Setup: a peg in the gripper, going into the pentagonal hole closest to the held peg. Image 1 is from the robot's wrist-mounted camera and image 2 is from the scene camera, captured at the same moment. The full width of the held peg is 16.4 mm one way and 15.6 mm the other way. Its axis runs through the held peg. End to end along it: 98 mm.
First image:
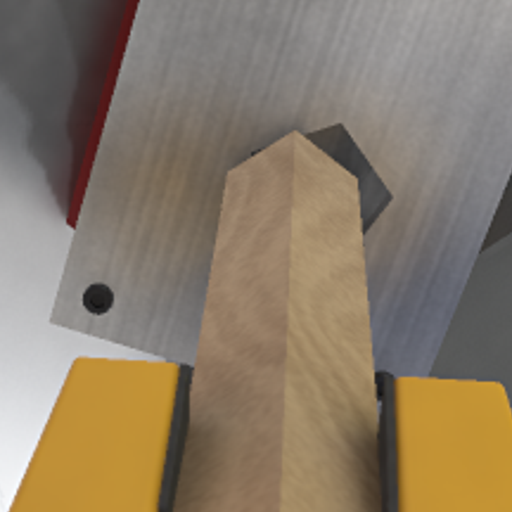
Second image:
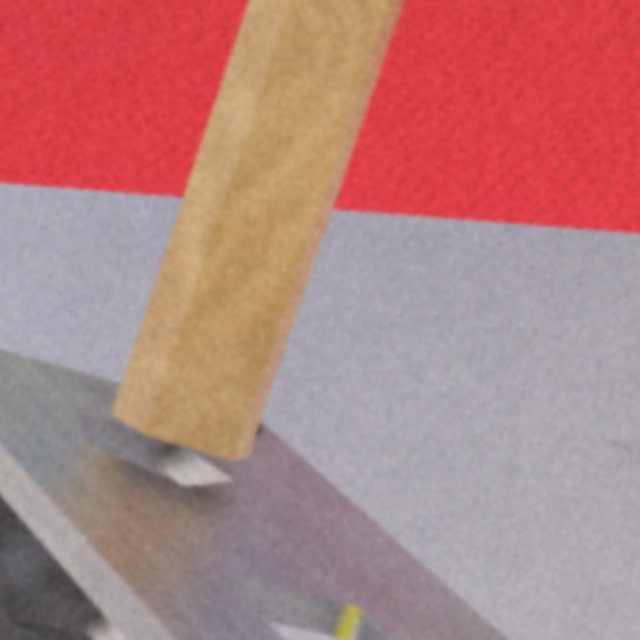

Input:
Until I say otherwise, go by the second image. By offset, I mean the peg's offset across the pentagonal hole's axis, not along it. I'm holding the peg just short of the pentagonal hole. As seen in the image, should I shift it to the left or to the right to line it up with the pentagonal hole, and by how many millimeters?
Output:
To the left, 3 mm

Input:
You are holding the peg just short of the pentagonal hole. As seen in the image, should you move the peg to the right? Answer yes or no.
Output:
No

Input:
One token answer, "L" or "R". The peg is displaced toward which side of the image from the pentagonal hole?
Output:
R

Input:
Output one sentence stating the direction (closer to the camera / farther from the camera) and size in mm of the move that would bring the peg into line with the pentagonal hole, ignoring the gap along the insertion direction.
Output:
Move it 2 mm closer to the camera.

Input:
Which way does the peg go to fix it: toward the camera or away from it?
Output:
Toward the camera, 2 mm.

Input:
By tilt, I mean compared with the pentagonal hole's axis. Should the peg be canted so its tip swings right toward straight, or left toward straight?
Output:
Left

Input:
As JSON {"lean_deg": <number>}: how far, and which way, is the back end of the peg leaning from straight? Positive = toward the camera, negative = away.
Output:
{"lean_deg": -7}

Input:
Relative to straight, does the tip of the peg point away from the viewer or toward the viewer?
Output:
toward
